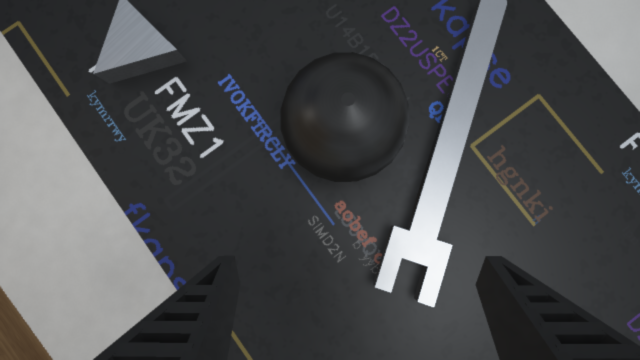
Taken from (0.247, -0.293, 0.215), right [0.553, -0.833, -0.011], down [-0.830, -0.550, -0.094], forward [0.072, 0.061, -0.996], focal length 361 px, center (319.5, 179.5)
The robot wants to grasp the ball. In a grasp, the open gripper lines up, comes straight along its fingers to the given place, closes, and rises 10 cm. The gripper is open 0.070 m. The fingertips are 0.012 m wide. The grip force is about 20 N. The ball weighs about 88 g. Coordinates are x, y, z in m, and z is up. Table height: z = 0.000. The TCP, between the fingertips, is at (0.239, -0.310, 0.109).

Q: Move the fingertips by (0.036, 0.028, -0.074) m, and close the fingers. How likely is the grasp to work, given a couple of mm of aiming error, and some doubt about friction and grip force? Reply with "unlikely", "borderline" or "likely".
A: borderline

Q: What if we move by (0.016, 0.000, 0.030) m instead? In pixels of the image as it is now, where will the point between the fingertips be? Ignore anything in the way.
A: (415, 227)

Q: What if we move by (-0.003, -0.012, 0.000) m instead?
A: (387, 304)

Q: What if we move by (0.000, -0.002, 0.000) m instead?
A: (364, 274)

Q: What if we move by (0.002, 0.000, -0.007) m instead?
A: (360, 260)

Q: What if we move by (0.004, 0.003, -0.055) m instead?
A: (346, 239)

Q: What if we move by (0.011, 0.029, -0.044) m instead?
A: (304, 191)

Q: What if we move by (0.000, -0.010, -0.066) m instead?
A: (363, 261)
